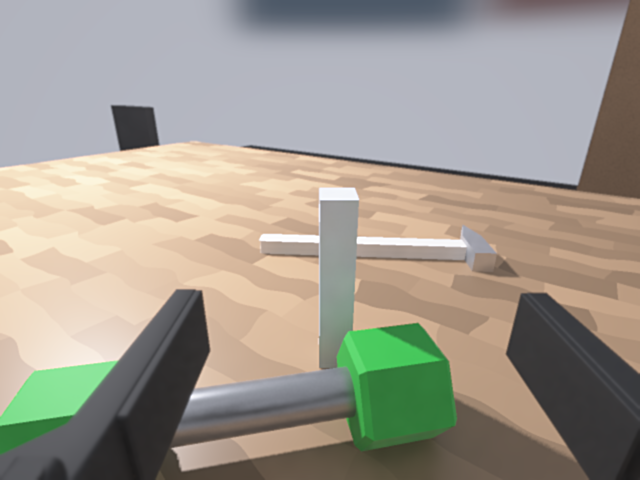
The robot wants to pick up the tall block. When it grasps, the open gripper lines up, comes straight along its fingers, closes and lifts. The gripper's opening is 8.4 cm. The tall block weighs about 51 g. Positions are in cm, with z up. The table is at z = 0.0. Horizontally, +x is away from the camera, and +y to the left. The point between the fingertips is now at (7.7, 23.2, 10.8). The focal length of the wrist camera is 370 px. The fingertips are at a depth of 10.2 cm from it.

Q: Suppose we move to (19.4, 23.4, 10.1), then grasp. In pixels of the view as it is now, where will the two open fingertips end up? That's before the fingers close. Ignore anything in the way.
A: (262, 211) and (408, 212)

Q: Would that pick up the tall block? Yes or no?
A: Yes

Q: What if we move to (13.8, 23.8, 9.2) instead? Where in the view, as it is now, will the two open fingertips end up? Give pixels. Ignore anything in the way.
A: (235, 271) and (424, 273)

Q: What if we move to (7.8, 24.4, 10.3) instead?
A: (165, 335) and (462, 339)

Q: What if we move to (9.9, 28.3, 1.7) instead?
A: (124, 469) and (321, 472)

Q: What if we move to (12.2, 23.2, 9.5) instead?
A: (241, 283) and (450, 285)
